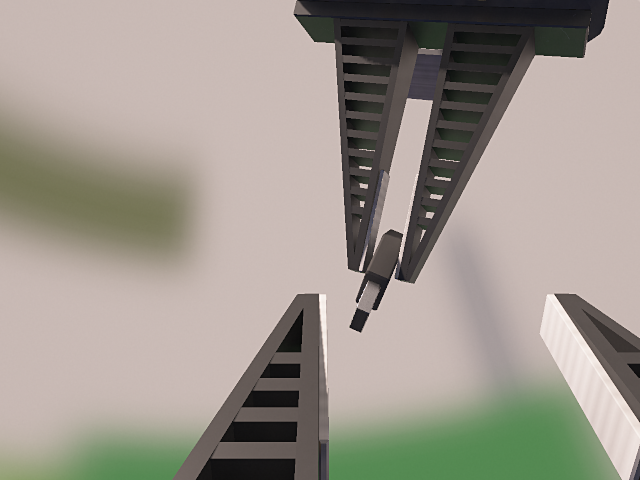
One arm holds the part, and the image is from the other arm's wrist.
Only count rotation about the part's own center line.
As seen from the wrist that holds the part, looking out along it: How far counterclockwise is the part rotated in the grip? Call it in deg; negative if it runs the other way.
+19
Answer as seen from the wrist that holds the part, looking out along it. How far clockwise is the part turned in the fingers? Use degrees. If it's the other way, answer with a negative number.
-19
